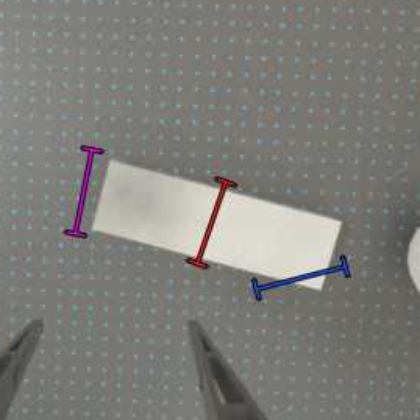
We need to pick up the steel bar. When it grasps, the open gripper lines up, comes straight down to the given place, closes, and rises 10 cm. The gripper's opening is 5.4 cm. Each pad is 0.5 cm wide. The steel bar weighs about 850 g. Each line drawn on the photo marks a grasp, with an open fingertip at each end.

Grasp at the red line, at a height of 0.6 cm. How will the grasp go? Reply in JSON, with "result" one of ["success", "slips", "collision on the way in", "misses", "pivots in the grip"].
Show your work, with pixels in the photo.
Open fingertips: [197, 263] and [225, 182]
Way in: clear.
The fingers overlap it by 1.2 cm from their tips.
Width at the pads: 4.2 cm
Once gripped, the pads press on it head-on.
Weight: about 850 g
Center of mass: [213, 222], 0.0 cm horizontally from the middle of where it's gripped
The pads can hold that.
Answer: {"result": "success"}
